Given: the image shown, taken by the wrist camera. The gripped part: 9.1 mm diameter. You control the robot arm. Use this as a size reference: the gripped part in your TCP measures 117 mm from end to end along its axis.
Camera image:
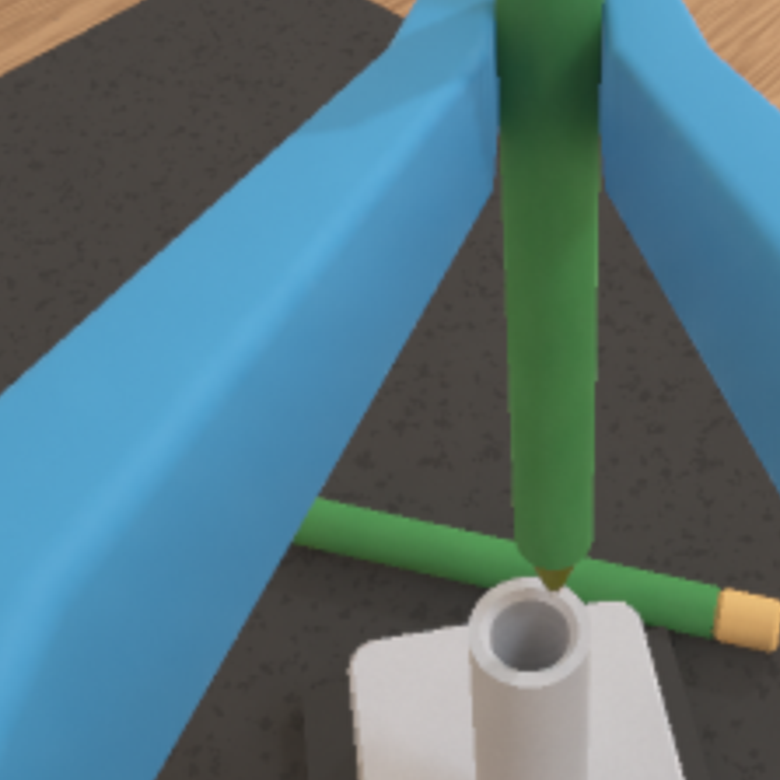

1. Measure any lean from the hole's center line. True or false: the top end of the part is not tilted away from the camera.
True

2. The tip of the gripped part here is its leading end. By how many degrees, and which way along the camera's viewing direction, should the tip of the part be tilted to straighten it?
2° toward the camera

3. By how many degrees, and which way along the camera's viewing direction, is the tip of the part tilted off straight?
2° away from the camera

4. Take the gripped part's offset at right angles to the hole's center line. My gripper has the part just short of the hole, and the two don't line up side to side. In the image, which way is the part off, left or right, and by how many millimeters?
Right, 2.9 mm

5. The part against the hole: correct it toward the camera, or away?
toward the camera
